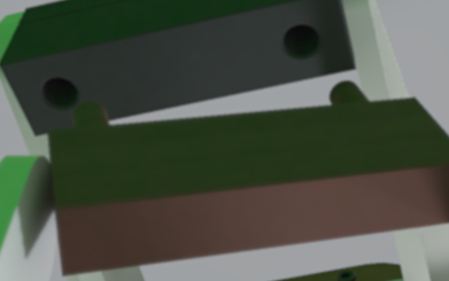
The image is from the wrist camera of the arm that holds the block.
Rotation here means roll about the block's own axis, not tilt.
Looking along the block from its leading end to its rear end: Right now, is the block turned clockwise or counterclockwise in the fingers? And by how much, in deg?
counterclockwise, 2°
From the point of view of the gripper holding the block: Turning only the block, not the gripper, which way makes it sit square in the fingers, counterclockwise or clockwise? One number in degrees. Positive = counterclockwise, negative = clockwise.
2
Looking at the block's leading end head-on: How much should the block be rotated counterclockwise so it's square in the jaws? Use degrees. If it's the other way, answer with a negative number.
-2
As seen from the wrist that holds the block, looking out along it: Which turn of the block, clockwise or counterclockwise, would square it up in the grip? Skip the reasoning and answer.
counterclockwise
